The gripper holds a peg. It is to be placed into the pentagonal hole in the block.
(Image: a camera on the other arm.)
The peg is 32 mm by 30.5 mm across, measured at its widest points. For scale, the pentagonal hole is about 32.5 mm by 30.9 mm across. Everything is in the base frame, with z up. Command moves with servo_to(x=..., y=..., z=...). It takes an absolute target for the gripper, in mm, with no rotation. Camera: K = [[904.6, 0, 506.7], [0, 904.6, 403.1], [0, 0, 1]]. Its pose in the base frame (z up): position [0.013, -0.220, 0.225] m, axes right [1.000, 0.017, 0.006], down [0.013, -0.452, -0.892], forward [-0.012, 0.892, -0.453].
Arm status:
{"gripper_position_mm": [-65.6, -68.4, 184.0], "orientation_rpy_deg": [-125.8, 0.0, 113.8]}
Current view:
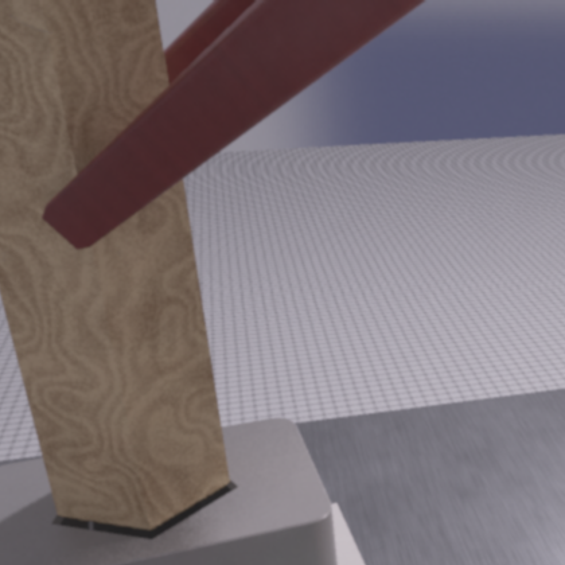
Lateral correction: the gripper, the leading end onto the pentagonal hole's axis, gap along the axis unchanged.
servo_to(x=-65.6, y=-68.3, z=184.0)
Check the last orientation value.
[-125.8, 0.0, 113.8]
